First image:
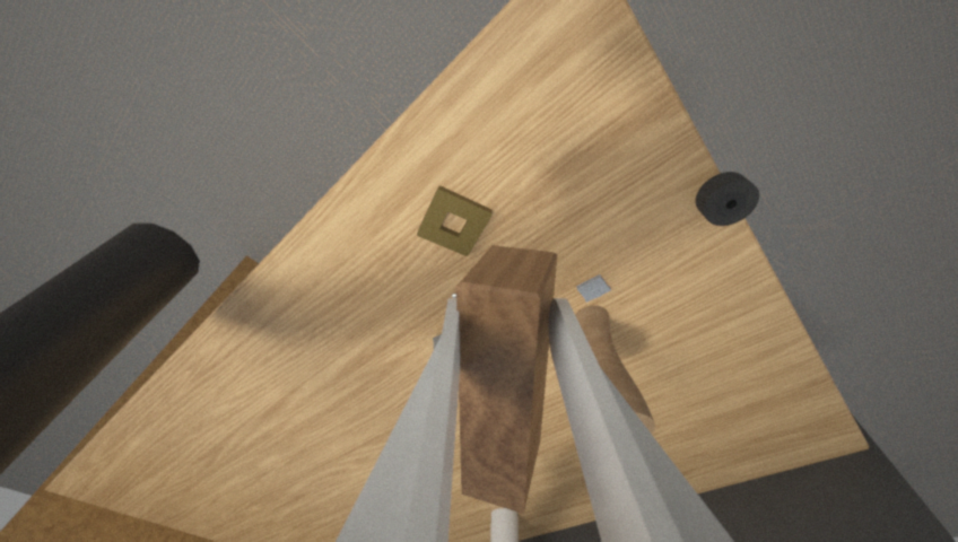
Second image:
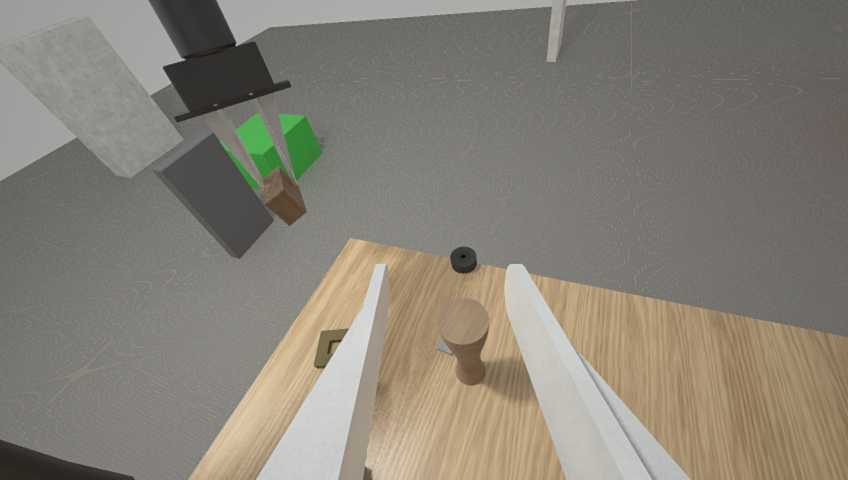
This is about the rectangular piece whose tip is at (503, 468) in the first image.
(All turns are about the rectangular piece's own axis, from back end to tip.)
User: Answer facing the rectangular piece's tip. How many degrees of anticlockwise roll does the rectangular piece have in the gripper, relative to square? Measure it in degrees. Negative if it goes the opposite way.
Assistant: 18
